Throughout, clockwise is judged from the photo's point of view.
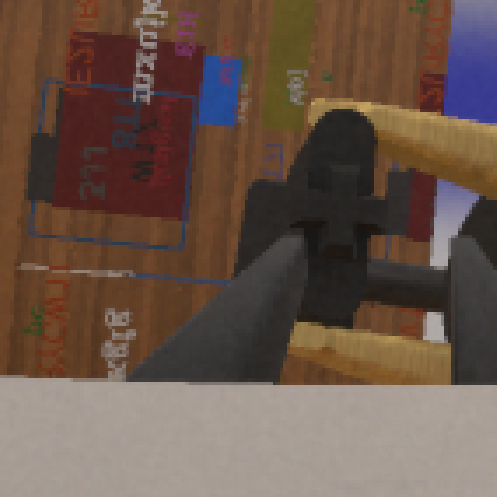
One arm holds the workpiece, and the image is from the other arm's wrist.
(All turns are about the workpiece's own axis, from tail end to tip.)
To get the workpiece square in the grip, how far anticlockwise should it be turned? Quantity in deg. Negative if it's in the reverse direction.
-4
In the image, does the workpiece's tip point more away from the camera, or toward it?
Toward
